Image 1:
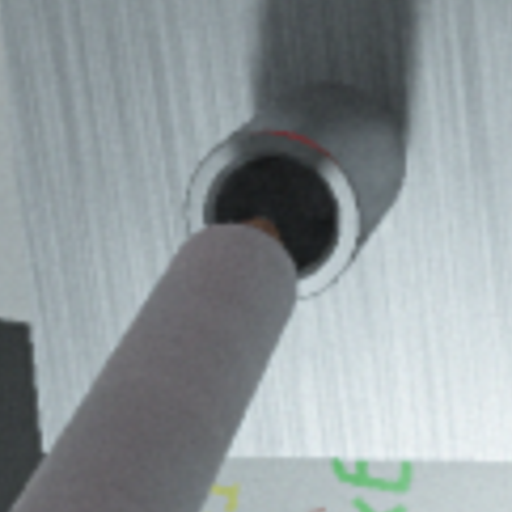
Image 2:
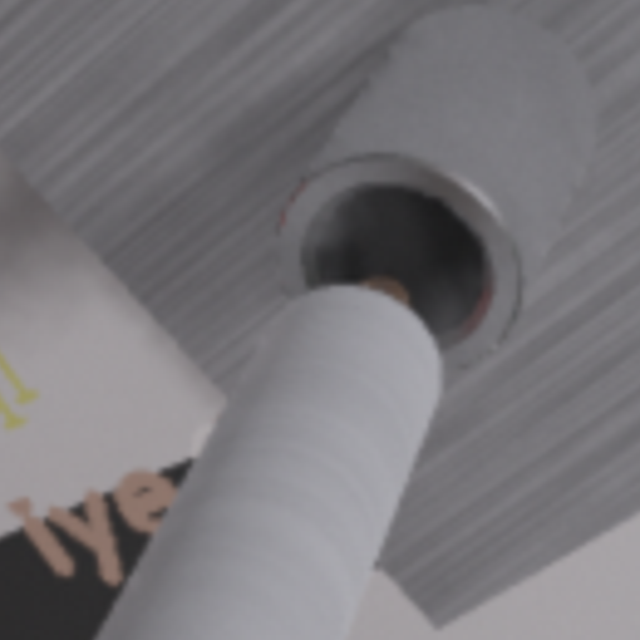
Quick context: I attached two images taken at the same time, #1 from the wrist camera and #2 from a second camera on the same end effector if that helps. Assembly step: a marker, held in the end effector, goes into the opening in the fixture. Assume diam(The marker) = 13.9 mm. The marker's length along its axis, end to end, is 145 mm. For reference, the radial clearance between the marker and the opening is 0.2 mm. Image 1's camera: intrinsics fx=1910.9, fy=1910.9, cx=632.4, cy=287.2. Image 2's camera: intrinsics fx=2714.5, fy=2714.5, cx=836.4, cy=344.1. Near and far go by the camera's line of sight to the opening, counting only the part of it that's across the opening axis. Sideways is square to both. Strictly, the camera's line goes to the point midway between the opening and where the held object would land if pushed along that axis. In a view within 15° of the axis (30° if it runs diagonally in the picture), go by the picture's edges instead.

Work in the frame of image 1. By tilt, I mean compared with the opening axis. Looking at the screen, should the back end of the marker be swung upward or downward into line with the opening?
upward
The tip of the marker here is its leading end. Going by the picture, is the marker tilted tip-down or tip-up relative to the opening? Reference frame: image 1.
tip-up
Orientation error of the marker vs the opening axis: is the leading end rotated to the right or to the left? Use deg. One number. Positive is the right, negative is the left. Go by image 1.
-1
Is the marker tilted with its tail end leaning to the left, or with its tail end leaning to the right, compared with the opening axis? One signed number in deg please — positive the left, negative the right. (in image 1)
-1
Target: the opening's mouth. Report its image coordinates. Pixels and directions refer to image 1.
(272, 218)
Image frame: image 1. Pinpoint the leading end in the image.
(268, 221)
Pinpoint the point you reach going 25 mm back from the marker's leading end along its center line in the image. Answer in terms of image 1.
(219, 311)
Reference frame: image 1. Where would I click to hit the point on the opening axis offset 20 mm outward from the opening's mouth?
(228, 265)
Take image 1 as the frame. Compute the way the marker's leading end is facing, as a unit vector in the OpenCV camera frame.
[0.03, -0.40, 0.91]
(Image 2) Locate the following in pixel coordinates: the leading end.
(392, 280)
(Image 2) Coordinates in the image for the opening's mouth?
(397, 270)
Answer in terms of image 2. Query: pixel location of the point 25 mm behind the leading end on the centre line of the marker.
(331, 410)
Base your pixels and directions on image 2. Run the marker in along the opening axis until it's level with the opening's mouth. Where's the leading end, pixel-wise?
(397, 271)
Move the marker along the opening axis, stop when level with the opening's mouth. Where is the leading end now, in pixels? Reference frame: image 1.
(271, 217)
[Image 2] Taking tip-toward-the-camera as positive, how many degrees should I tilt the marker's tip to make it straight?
7 degrees
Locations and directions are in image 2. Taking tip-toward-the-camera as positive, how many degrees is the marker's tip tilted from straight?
-7 degrees
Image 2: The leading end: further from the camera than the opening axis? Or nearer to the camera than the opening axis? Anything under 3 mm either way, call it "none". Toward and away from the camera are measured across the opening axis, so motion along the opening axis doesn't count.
none
